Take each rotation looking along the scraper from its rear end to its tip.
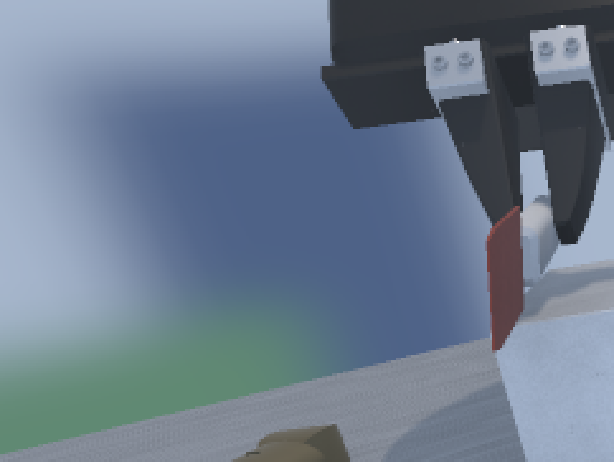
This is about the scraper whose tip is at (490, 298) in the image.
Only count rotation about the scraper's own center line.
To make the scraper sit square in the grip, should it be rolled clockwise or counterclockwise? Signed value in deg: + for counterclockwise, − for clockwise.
-14
